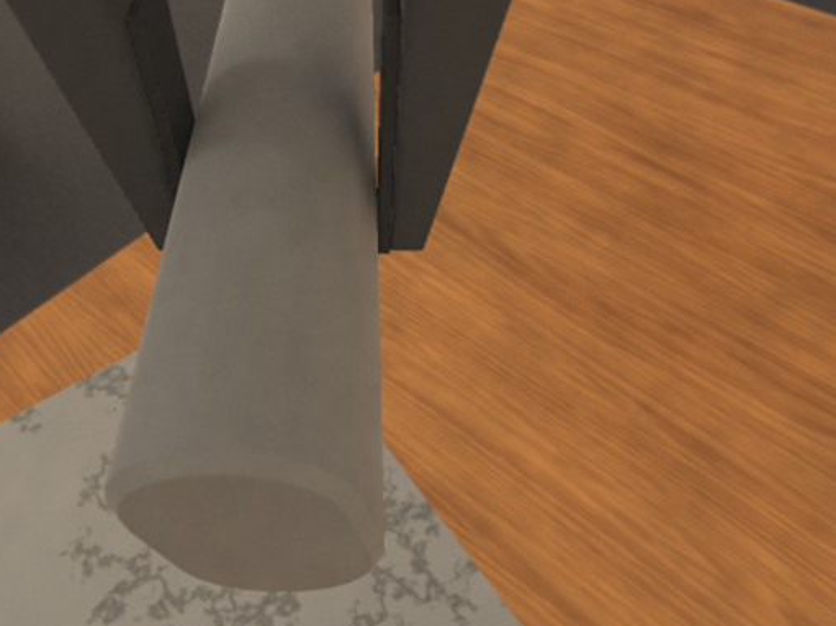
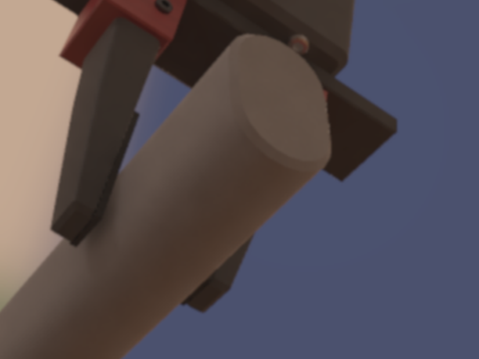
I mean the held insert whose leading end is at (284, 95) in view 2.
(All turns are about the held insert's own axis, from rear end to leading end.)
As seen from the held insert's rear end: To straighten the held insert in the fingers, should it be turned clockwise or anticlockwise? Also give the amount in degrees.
12.1 degrees anticlockwise

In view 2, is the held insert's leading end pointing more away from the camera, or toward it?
toward
